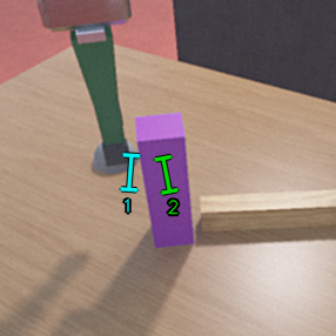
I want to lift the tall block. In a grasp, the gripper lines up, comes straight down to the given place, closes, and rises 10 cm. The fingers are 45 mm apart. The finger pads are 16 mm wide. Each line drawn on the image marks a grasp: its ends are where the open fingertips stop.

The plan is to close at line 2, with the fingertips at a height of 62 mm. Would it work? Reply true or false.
true
